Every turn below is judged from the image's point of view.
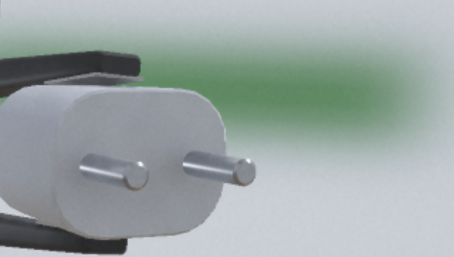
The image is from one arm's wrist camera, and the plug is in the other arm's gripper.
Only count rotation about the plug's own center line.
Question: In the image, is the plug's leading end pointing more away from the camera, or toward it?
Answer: toward
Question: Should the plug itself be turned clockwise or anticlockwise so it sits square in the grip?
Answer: clockwise
